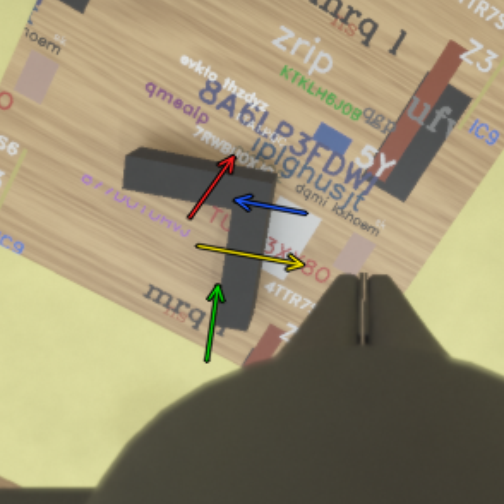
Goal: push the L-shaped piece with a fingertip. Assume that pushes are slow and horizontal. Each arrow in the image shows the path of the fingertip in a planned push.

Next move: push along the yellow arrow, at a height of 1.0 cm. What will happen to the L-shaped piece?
It slides, and turns counterclockwise by about 30° (seen from above).
